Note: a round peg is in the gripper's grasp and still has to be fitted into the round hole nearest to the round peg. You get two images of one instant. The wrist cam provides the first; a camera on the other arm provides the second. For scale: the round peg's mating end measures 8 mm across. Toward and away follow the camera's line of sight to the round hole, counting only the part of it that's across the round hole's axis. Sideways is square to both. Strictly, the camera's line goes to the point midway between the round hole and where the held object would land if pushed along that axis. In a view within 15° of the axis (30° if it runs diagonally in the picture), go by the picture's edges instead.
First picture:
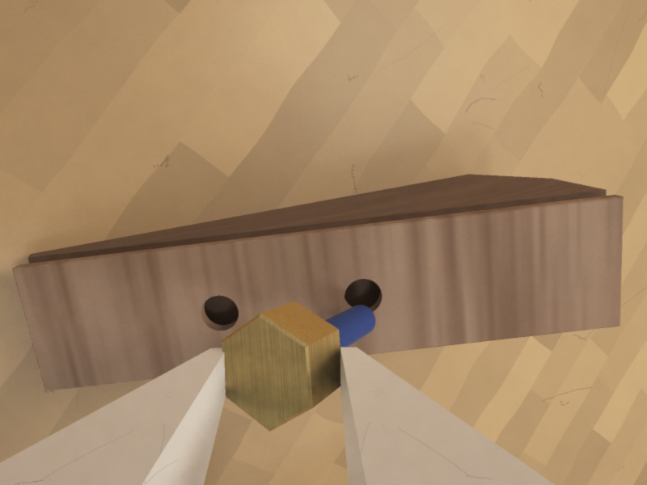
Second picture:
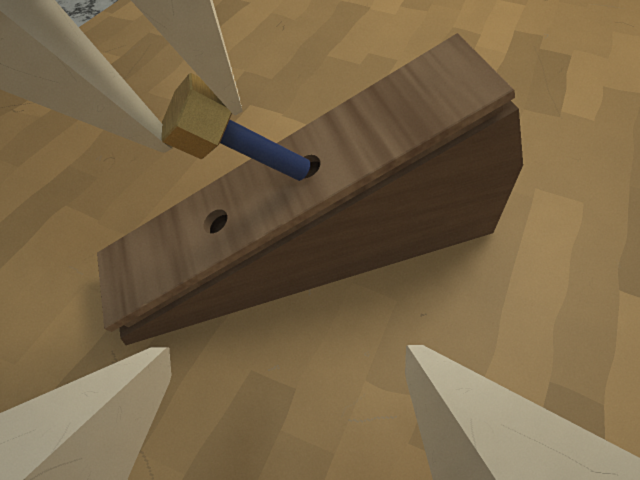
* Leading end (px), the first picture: (361, 319)
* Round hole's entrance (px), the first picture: (363, 296)
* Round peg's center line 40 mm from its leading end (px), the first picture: (282, 363)
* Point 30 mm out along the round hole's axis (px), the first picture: (377, 343)
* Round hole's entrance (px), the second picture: (307, 166)
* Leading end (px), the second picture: (302, 170)
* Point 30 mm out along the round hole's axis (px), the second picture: (267, 109)
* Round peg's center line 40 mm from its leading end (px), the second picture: (195, 117)
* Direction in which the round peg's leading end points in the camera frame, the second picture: [0.78, 0.31, 0.54]
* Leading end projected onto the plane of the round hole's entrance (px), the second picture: (308, 177)
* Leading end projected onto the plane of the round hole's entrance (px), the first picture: (359, 313)

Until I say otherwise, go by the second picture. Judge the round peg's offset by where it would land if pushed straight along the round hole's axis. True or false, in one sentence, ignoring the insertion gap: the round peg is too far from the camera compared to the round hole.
False, it is not too far from the camera.

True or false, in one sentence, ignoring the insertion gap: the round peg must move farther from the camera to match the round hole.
True, it must move farther from the camera.

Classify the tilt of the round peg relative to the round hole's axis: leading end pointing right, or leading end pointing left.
Right

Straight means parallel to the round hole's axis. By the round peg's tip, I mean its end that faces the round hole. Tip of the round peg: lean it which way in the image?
Left

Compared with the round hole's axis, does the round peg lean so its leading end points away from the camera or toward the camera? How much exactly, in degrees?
Toward, 15°

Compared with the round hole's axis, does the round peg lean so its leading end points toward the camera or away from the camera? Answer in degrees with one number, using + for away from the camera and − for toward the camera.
-15
